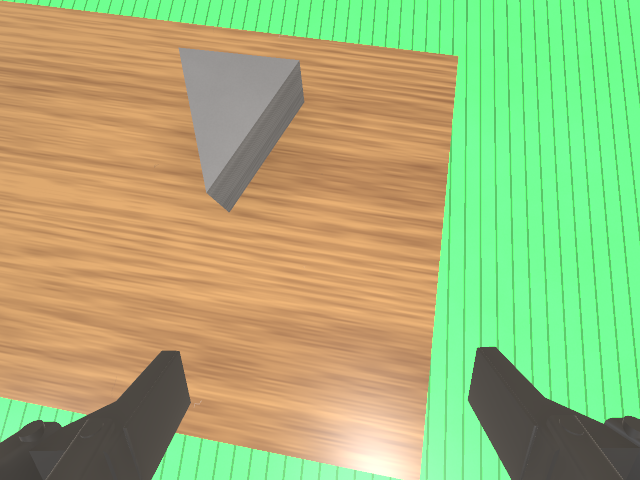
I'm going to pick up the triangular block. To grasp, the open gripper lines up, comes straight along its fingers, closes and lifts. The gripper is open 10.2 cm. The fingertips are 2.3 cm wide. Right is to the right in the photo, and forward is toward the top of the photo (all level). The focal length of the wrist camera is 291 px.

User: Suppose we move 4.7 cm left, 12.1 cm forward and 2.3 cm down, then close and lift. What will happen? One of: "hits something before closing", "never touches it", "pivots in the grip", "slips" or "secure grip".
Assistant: secure grip

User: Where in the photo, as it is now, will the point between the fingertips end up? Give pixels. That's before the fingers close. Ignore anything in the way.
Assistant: (235, 113)

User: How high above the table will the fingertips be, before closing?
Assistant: 1.6 cm
